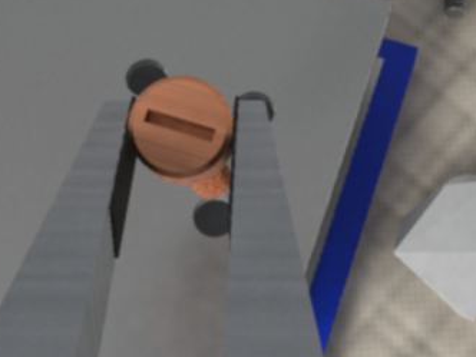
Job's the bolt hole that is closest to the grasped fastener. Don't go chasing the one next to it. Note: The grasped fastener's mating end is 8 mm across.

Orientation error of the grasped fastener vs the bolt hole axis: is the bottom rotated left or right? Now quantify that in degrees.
right, 3 deg

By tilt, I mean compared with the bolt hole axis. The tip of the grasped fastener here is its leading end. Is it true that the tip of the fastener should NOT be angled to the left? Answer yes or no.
no

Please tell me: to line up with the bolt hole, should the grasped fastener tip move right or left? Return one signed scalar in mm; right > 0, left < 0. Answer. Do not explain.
-0.8

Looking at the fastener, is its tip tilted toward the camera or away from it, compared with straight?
away

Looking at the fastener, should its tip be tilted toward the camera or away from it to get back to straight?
toward
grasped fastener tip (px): (210, 178)
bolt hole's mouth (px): (214, 216)
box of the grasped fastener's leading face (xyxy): [190, 158, 231, 198]
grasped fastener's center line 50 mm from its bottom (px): (181, 128)
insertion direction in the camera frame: [0.01, 0.40, 0.92]
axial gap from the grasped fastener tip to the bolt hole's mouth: 23.1 mm
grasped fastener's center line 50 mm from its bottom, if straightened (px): (189, 71)
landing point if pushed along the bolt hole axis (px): (218, 214)
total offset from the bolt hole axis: 0.8 mm
